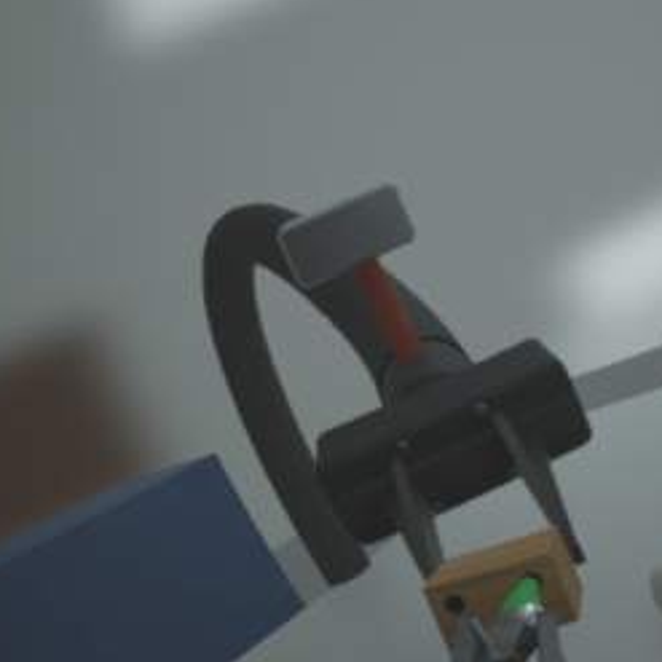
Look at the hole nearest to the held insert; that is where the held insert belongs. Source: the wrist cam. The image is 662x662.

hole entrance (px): (531, 581)
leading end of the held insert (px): (529, 586)
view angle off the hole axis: 20°
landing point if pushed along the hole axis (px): (531, 581)
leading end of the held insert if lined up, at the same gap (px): (529, 586)
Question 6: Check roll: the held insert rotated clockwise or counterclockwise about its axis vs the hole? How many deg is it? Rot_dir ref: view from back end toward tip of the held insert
Hard to tell from this view: somewhere between 10° clockwise and 20° counterclockwise. A closer look or another angle would help.
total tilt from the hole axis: 1°
